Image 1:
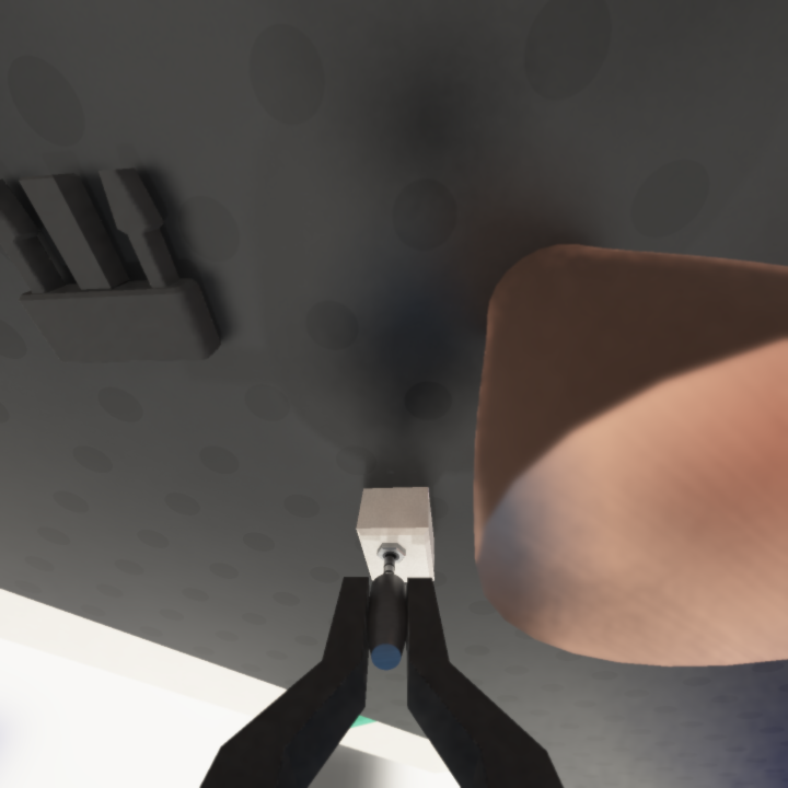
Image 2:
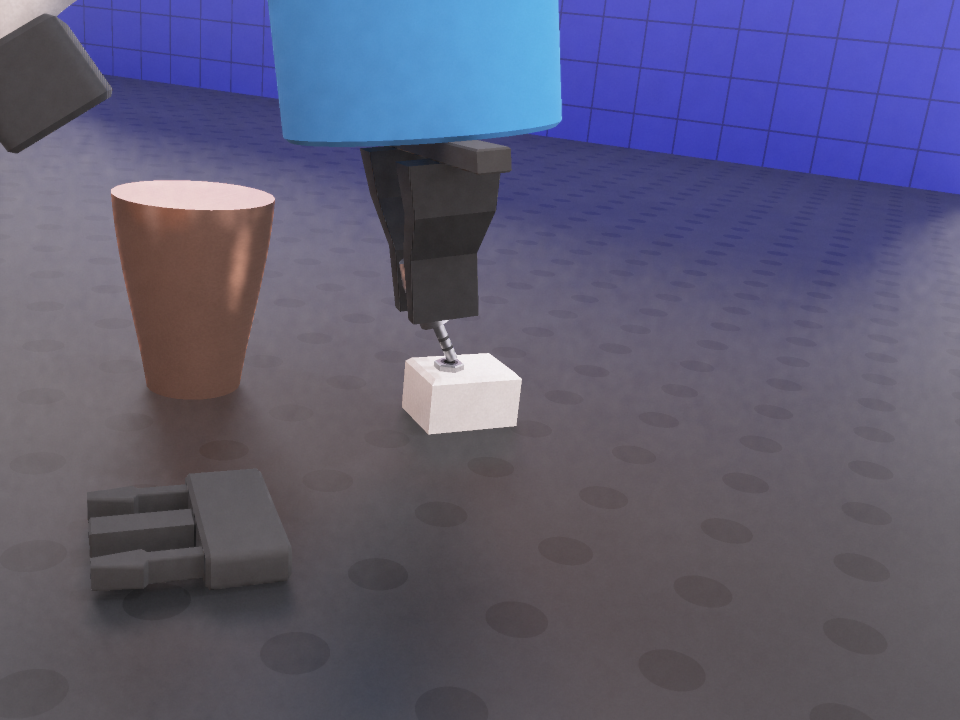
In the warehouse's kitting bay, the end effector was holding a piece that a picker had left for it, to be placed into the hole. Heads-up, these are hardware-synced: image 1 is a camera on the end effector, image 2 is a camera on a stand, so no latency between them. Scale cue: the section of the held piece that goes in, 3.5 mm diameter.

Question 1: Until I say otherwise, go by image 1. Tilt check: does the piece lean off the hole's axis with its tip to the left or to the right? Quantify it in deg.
Left, 2°
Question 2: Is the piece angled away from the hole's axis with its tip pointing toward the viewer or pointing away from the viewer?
Away
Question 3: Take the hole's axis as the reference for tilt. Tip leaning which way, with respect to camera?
Away from the camera.
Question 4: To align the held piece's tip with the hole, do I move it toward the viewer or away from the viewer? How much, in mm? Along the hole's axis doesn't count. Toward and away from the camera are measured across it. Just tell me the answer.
Toward, 1 mm
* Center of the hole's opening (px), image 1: (391, 556)
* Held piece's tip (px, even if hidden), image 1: (389, 559)
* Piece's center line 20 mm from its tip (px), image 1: (387, 605)
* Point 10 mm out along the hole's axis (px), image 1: (388, 587)
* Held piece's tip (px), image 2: (452, 360)
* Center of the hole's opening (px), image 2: (449, 361)
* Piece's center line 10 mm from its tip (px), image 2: (440, 332)
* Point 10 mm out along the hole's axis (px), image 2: (452, 331)
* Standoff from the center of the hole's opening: 1 mm
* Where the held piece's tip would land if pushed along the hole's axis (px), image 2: (452, 362)
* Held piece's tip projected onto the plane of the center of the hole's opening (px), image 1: (389, 557)
